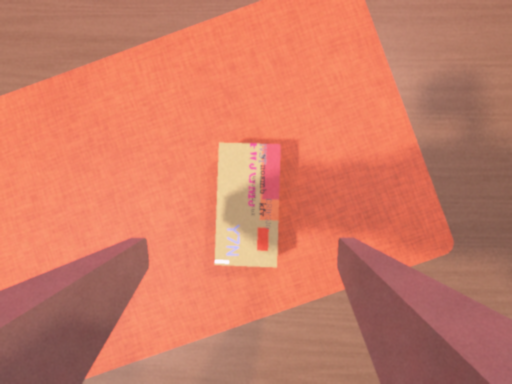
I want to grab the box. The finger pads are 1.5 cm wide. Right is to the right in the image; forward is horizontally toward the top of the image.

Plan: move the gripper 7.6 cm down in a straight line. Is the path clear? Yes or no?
Yes
